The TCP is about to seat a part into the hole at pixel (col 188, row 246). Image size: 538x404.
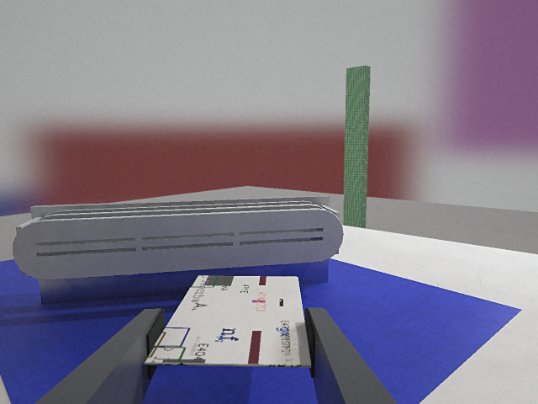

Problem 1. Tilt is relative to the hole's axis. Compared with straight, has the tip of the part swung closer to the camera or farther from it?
farther
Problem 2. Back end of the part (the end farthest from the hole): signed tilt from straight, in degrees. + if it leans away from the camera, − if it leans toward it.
-2°
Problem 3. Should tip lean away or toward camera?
toward
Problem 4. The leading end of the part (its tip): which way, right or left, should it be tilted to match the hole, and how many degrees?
Left, 11°
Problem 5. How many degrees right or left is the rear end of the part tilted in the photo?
11° left.
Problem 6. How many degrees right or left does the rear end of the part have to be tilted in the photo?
11° right.
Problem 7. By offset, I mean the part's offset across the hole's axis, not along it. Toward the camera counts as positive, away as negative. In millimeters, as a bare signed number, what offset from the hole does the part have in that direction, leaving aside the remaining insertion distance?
-12.2
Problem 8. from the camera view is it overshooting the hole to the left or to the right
to the right
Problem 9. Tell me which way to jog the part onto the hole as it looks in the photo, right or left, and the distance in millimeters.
Left, 30.3 millimeters
